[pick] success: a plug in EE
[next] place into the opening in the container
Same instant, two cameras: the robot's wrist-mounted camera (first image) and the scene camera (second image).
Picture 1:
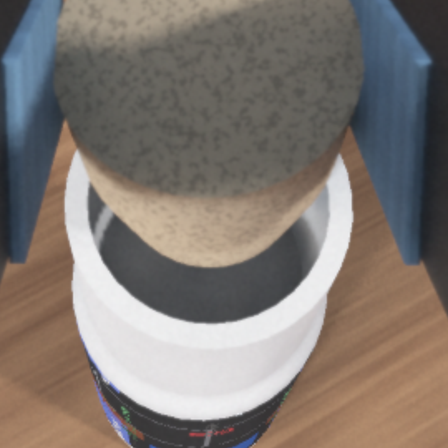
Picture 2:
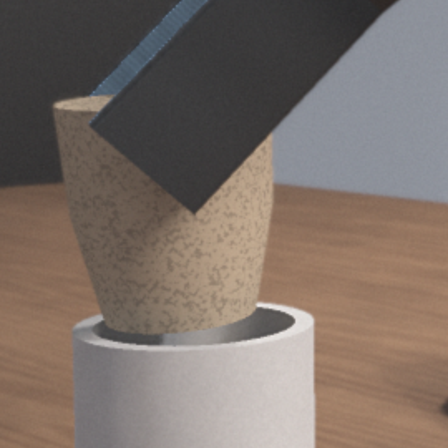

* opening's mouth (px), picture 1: (208, 199)
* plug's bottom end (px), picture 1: (209, 178)
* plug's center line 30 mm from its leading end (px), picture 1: (207, 79)
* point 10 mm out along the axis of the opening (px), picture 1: (211, 175)
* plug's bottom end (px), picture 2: (181, 313)
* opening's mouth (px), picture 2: (196, 323)
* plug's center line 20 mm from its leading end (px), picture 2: (172, 199)
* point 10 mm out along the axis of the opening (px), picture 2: (195, 266)
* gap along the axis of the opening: 2 mm
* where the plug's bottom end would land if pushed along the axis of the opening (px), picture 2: (181, 324)
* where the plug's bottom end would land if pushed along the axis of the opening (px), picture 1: (209, 183)
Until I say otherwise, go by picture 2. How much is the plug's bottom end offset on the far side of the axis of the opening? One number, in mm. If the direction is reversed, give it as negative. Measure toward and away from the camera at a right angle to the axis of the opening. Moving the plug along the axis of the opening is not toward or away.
0
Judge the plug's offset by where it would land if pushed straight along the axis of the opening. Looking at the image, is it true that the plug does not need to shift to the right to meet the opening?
No
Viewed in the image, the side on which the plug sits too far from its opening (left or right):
Left
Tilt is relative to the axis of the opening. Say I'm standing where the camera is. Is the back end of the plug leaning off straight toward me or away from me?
Toward
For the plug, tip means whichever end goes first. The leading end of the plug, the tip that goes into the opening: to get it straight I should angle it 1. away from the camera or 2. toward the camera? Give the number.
2
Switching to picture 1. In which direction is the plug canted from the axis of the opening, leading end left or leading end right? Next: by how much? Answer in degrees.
right, 3 degrees
